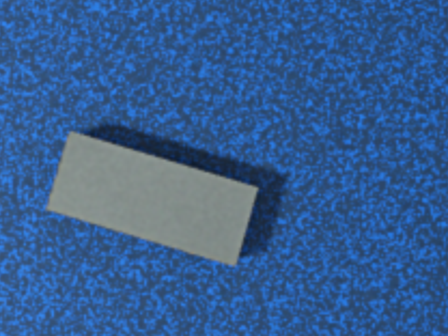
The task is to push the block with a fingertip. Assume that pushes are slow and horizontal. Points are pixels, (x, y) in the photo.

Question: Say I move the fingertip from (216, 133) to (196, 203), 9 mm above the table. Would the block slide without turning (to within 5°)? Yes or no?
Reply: No
